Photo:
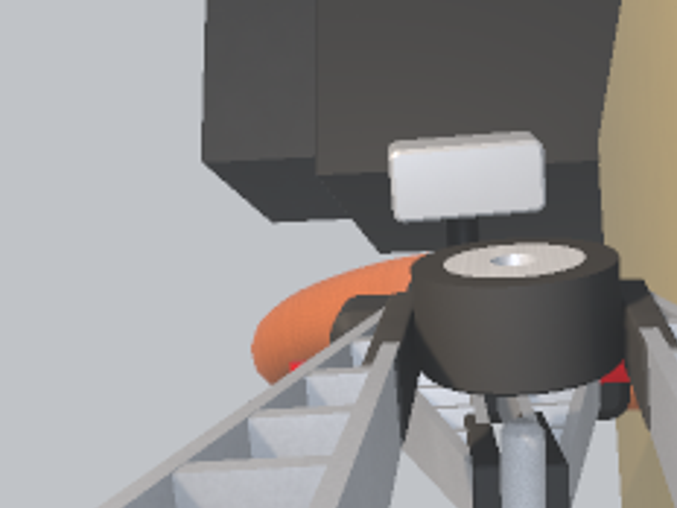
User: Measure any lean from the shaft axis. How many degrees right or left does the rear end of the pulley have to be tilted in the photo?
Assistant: 3° right.
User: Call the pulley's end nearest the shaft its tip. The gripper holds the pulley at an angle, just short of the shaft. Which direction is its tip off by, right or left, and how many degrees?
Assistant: Right, 3 degrees
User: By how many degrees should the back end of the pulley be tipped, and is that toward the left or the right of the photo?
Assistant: 3°, toward the right.
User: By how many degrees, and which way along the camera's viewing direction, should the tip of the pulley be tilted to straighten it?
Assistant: 6° toward the camera
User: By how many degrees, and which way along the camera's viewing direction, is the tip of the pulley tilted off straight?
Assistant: 6° away from the camera
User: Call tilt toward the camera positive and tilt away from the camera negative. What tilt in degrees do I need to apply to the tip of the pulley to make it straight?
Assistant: +6°
